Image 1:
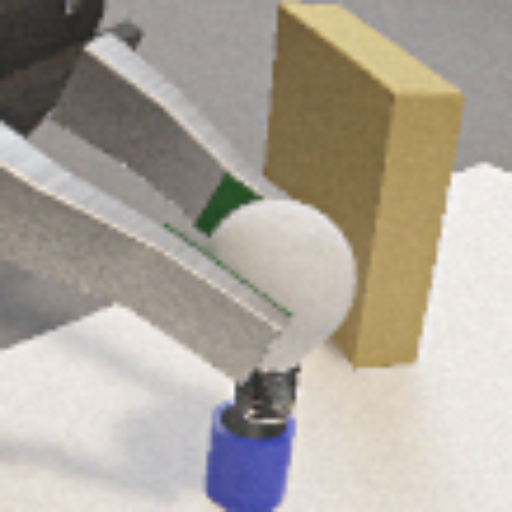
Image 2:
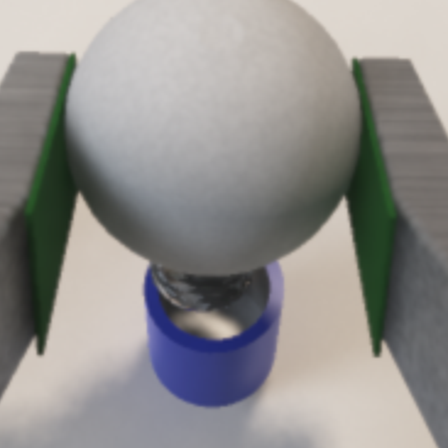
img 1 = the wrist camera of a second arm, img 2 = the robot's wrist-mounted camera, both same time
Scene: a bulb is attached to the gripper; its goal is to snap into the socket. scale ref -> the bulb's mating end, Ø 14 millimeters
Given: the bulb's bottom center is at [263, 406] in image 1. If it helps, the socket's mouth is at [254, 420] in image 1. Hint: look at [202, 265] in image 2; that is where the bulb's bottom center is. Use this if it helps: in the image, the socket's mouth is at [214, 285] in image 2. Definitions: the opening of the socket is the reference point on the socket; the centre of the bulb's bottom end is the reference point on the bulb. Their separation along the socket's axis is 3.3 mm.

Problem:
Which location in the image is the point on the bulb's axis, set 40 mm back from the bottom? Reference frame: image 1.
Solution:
[281, 243]
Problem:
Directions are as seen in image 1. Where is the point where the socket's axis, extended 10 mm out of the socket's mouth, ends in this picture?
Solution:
[258, 382]
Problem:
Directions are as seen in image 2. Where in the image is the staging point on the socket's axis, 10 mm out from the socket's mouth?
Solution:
[215, 249]
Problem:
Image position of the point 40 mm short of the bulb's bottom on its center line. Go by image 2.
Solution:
[217, 81]
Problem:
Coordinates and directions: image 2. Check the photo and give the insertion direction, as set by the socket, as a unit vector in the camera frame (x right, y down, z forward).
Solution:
[-0.04, 0.62, 0.79]
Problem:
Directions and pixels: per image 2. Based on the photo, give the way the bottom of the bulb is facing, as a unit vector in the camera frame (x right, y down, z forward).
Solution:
[-0.08, 0.62, 0.78]
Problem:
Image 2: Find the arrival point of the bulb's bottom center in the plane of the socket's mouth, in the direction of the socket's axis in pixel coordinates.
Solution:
[202, 276]
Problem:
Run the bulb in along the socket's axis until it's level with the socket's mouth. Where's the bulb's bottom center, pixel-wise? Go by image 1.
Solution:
[262, 418]
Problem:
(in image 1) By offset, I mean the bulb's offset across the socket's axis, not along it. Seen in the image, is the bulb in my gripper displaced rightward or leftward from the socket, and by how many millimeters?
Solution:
Rightward, 2 mm
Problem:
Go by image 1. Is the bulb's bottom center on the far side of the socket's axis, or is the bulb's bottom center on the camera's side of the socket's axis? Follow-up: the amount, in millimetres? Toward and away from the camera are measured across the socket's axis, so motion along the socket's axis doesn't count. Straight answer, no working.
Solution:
far side, 1 mm
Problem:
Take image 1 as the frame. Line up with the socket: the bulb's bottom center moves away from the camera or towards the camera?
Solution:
towards
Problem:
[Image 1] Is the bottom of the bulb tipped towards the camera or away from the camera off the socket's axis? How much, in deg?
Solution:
away, 1.9 degrees
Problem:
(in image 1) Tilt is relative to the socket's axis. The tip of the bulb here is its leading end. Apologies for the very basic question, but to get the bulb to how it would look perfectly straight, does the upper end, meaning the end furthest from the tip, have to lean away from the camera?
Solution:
Yes
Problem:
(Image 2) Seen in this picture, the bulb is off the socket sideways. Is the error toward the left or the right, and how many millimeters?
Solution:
Toward the left, 2 mm
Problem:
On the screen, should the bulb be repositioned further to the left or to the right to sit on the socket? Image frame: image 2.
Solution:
It should be repositioned further to the right.
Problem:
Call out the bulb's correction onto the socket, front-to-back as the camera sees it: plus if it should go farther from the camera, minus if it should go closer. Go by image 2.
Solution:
-1 mm
